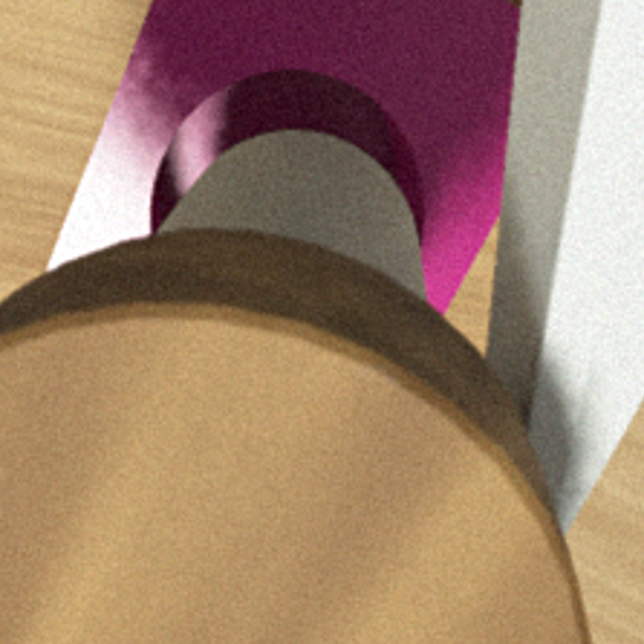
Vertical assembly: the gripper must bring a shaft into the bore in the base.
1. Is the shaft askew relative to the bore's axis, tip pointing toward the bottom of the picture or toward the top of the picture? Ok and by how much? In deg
down, 1°
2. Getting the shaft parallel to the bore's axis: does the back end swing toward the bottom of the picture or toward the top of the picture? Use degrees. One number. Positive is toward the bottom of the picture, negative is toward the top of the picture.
1
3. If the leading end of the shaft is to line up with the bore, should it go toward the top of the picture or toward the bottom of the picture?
up
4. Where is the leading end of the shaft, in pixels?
(292, 270)
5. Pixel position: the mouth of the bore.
(286, 225)
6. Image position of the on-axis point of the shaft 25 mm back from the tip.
(278, 324)
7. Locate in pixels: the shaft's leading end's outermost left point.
(166, 267)
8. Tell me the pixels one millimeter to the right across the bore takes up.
8.4
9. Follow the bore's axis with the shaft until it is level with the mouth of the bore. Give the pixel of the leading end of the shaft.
(287, 252)
